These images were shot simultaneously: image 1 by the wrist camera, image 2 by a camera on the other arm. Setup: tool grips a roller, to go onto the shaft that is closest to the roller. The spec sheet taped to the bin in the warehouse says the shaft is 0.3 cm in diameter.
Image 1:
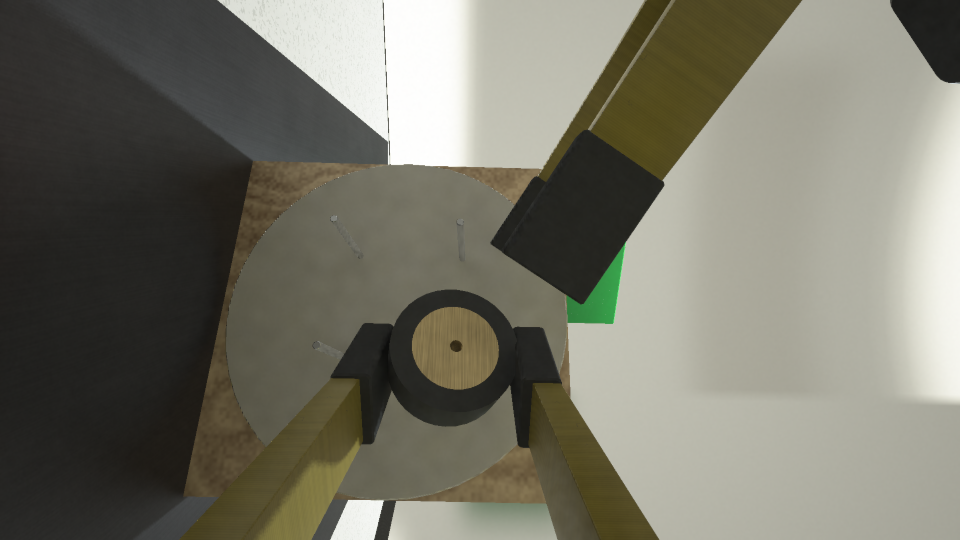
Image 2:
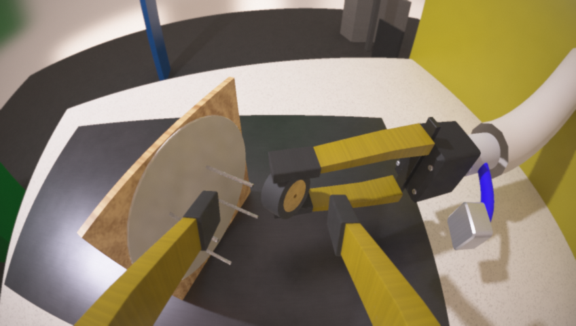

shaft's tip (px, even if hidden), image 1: [455, 348]
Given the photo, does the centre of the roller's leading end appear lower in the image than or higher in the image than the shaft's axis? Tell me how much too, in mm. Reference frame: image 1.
lower, 8.1 mm
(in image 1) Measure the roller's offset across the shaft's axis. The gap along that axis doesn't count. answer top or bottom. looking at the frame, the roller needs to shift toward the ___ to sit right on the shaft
top
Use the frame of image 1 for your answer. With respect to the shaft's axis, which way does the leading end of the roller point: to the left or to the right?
left
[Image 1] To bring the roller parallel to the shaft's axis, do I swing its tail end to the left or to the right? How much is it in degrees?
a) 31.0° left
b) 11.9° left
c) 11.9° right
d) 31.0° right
b
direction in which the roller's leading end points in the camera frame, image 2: [-0.77, -0.35, 0.54]
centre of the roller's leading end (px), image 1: [446, 366]
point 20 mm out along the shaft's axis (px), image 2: [277, 195]
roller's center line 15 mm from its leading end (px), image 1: [455, 348]
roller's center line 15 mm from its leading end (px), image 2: [293, 195]
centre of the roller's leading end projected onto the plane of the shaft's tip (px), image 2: [258, 179]
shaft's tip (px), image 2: [253, 185]
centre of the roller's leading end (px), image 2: [277, 187]
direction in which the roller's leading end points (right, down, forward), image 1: [-0.22, 0.53, 0.82]
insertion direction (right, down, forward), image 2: [-0.92, -0.32, 0.24]
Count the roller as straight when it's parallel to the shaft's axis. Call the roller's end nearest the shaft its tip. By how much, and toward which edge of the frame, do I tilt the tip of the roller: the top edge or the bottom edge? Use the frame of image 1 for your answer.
14.7° toward the top edge
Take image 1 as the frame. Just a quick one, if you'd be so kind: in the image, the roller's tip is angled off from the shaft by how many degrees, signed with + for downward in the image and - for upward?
+14.7°
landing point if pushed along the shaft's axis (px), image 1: [449, 371]
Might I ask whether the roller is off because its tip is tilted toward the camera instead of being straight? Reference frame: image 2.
No
